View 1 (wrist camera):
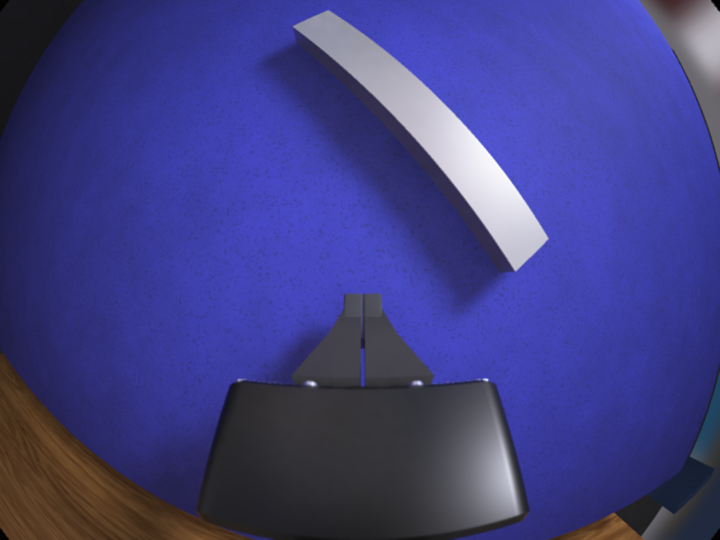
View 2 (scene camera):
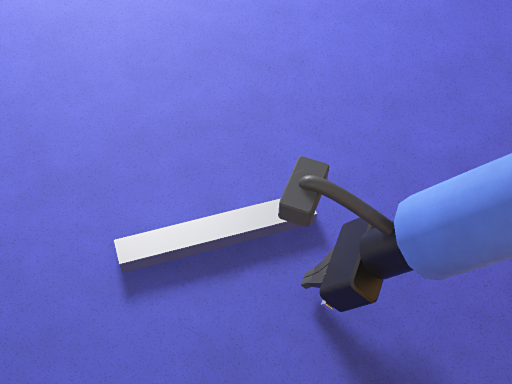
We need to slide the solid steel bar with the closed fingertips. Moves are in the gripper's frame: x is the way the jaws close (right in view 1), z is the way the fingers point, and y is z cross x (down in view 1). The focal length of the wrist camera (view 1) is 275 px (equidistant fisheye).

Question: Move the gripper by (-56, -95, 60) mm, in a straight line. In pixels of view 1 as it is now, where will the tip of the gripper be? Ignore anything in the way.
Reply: (264, 101)

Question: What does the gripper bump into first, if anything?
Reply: Nothing
